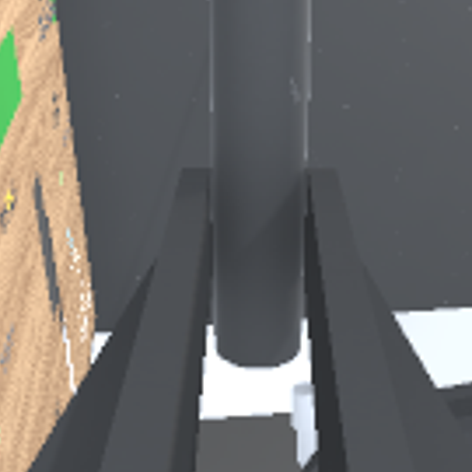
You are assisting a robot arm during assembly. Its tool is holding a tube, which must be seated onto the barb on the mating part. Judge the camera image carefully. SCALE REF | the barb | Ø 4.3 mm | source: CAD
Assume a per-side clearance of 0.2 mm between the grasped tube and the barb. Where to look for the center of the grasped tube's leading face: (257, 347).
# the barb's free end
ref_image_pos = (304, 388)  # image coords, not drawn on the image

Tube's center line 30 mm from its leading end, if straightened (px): (218, 100)
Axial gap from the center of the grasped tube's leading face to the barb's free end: 7.3 mm
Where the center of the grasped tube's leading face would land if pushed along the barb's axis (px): (266, 400)
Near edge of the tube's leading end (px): (260, 371)
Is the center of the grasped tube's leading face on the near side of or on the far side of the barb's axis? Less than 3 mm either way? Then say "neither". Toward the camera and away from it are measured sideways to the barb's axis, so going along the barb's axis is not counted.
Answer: neither
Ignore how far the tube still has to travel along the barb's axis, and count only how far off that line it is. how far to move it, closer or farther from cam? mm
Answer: farther, 1.3 mm
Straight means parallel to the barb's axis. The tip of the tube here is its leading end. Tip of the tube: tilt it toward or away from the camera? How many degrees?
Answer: Toward, 2°
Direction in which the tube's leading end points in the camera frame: [0.01, 0.90, 0.44]
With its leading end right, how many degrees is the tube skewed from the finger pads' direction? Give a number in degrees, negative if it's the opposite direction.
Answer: 0
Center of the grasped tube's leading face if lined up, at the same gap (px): (297, 336)
